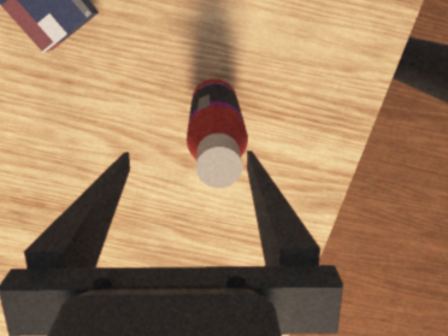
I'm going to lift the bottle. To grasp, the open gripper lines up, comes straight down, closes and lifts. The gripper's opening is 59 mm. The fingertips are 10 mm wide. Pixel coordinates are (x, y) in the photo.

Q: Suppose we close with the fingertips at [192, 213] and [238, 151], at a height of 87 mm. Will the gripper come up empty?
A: Yes
